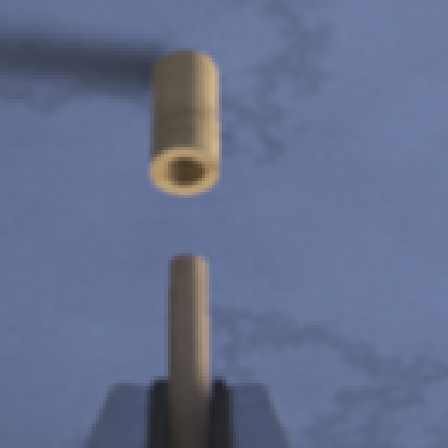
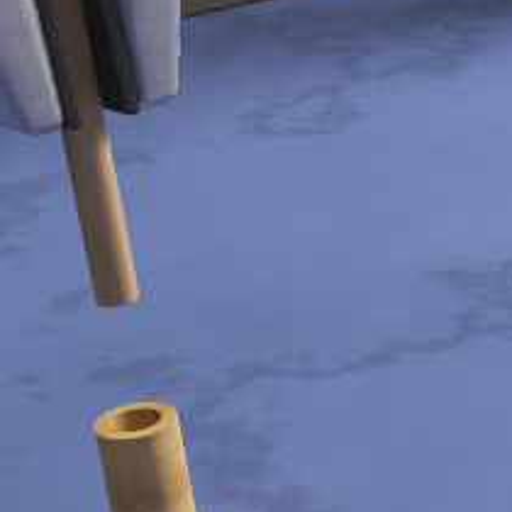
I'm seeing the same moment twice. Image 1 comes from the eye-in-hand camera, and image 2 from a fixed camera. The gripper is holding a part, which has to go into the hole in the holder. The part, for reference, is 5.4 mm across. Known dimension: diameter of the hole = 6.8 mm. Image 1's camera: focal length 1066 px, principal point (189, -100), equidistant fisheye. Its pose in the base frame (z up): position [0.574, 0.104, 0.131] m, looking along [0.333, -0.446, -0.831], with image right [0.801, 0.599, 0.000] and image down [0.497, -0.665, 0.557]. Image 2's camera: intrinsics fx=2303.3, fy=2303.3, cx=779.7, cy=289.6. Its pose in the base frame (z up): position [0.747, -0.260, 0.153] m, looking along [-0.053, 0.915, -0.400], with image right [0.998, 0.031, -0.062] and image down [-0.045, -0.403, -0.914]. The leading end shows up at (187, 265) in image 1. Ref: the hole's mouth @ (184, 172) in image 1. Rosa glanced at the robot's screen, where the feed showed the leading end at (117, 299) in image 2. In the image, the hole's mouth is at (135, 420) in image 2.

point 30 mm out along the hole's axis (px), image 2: (93, 206)
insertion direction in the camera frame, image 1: [0.00, -0.56, 0.83]
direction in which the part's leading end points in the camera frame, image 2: [0.08, 0.93, 0.37]
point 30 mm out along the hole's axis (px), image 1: (183, 336)
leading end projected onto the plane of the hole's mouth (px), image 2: (141, 421)
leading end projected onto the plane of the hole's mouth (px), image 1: (187, 175)

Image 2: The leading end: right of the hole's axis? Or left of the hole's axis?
right

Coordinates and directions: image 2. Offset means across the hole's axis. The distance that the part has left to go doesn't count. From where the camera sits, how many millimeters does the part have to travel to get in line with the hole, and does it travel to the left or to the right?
1 mm, to the left

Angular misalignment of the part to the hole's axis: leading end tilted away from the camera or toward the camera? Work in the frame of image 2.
toward
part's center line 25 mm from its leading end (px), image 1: (188, 415)
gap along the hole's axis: 17 mm

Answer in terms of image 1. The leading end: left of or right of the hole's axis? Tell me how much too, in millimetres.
right, 1 mm
